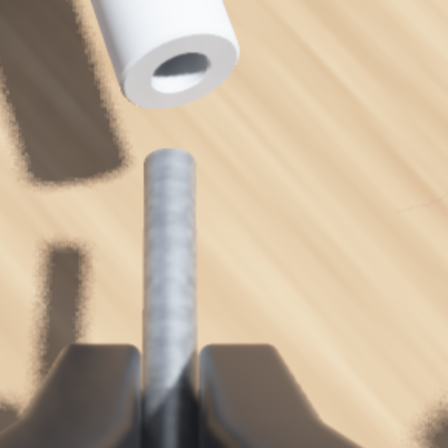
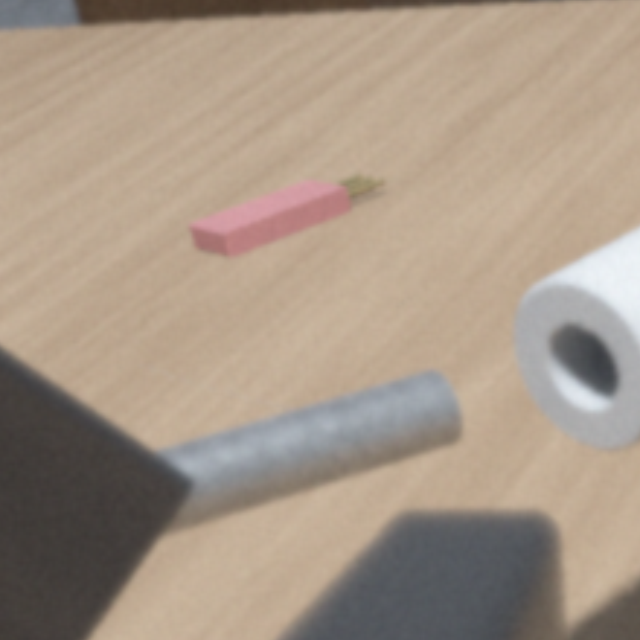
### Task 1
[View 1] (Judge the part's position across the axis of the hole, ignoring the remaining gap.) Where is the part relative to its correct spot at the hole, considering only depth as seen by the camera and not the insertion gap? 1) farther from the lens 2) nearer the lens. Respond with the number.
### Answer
2

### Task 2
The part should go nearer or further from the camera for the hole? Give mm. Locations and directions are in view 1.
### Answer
Further, 1.3 mm.

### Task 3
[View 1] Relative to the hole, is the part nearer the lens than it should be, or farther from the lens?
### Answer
Nearer

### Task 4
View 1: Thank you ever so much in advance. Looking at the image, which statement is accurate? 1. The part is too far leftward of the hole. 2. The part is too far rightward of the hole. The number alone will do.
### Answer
1

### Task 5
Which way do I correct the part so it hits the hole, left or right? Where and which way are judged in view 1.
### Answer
right

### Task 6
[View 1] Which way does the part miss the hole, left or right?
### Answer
left

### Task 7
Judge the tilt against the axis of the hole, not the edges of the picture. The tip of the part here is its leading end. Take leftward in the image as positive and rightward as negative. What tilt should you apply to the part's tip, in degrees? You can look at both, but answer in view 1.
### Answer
16°

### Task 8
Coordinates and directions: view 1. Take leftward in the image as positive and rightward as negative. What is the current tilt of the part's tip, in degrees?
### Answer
-16°

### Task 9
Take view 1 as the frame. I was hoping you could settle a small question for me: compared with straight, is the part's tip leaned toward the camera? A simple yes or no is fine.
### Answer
No
